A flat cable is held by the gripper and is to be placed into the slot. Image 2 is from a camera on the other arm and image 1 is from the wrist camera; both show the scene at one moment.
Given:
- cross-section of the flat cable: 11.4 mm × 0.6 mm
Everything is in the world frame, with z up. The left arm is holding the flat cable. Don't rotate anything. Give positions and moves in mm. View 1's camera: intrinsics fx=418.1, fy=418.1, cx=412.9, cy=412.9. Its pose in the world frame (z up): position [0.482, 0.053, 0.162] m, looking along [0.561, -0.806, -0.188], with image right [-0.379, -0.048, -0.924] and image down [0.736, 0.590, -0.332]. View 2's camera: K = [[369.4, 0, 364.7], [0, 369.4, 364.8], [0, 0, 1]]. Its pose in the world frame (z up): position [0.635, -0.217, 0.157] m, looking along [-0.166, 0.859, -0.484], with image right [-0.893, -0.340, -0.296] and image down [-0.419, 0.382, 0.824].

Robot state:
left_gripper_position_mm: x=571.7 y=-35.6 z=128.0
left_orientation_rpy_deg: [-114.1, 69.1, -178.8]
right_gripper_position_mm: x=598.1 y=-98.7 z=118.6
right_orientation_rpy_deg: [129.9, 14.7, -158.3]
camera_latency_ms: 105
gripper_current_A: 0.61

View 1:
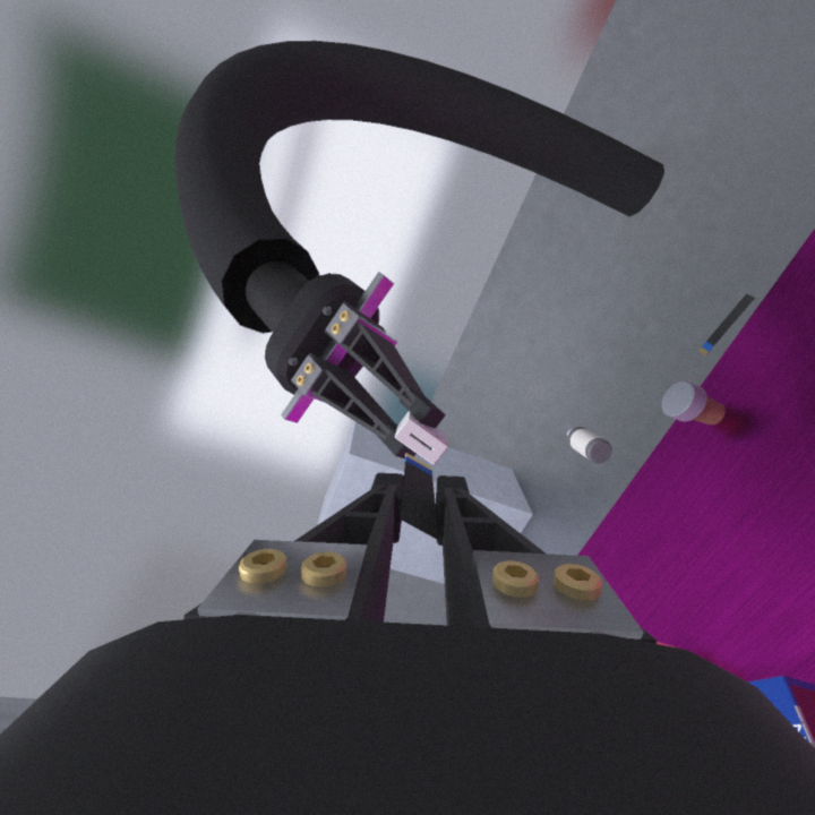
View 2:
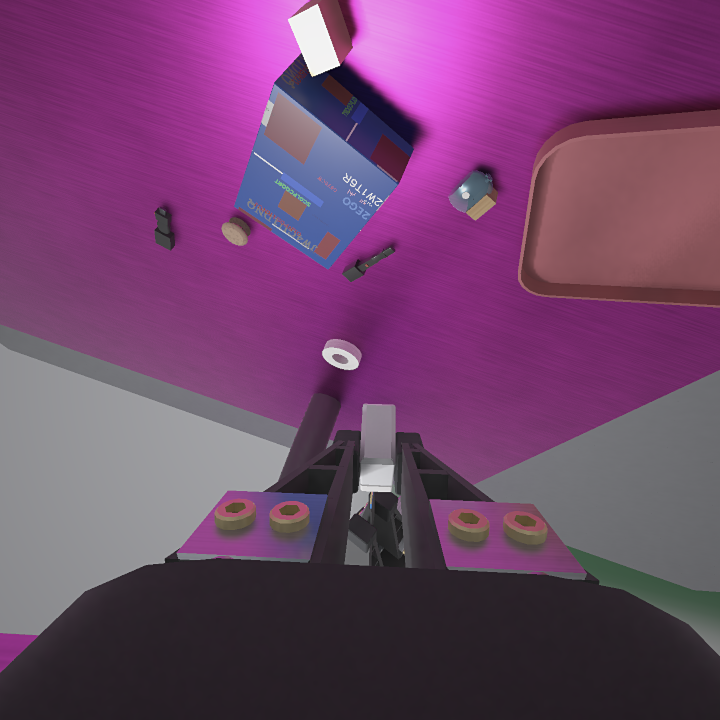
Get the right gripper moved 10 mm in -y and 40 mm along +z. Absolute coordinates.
x=598.1 y=-108.7 z=158.6
